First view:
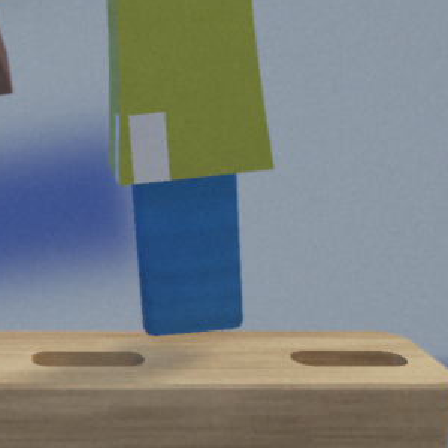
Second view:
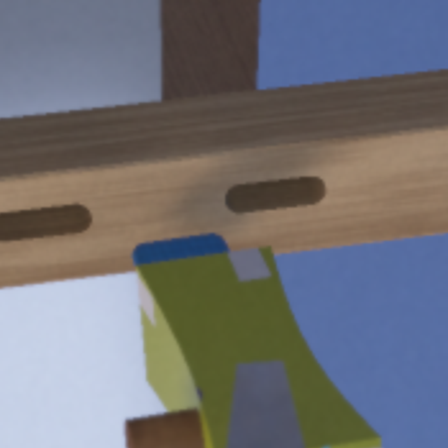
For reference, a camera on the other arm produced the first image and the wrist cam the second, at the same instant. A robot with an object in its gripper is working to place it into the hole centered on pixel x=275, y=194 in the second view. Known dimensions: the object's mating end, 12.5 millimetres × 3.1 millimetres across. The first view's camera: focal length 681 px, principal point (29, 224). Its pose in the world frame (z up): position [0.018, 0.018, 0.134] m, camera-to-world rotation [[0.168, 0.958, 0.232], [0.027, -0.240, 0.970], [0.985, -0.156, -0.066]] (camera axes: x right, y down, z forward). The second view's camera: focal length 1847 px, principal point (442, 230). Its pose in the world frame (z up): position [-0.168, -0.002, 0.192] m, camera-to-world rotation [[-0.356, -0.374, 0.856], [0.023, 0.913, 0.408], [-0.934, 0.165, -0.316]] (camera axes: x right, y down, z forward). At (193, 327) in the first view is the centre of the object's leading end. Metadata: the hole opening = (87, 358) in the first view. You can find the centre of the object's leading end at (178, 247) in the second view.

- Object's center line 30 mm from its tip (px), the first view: (178, 88)
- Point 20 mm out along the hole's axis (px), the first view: (90, 195)
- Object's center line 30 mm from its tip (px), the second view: (223, 345)
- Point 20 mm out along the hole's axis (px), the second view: (294, 255)
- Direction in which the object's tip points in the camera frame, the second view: [-0.31, -0.38, 0.87]
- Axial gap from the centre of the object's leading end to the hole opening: 2 mm
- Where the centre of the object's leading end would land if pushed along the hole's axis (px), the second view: (177, 242)
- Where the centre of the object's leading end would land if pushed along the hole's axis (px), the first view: (192, 341)
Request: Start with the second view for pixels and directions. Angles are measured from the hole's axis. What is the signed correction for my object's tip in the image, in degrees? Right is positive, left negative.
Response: 6.4°
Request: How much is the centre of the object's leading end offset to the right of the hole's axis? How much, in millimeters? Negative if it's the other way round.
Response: -14
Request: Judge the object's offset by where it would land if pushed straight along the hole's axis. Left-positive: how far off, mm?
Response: 14 mm
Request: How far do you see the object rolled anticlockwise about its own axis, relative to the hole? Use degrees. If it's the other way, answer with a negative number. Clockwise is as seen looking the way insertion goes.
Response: -1.8
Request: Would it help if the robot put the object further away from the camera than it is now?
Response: No
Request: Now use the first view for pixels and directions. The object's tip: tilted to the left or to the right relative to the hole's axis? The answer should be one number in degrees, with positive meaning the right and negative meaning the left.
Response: +6.4
